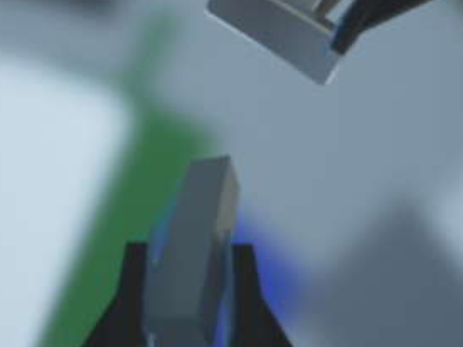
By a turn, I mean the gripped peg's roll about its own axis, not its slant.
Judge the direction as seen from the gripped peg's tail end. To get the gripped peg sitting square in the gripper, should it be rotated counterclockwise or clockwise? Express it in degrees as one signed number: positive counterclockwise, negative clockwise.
-18
